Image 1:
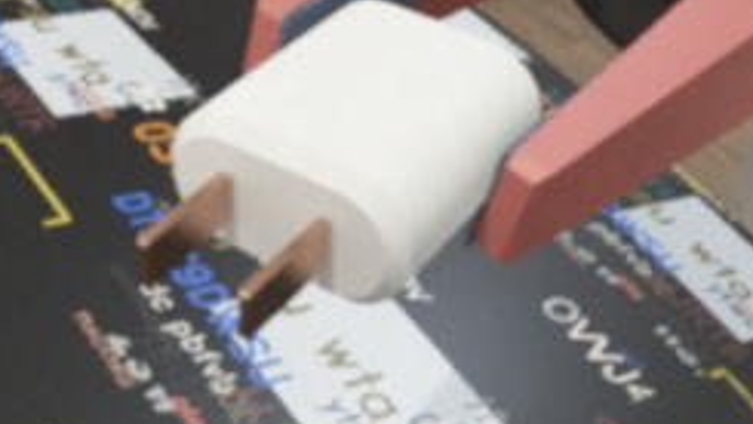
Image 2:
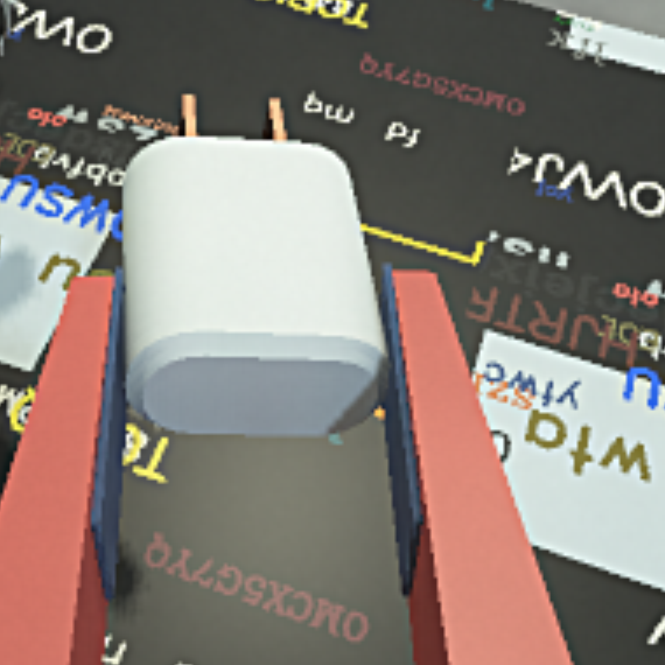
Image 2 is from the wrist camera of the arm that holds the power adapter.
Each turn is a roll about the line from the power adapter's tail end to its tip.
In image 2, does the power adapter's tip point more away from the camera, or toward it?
away
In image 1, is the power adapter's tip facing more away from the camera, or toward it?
toward
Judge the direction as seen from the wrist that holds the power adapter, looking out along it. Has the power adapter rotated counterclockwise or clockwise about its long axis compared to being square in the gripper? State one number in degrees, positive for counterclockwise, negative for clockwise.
-9
